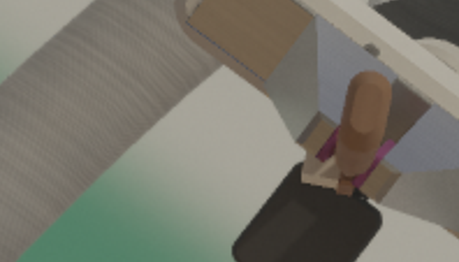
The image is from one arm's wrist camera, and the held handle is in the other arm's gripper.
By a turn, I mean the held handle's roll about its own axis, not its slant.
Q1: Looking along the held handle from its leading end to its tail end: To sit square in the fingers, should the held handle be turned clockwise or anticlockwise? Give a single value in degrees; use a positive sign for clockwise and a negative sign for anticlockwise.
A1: 25.7
